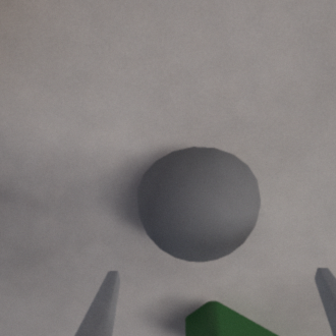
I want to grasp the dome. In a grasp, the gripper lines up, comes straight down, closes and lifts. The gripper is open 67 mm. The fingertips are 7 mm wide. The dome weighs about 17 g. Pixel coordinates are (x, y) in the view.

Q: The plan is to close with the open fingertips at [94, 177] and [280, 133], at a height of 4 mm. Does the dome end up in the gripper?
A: No.
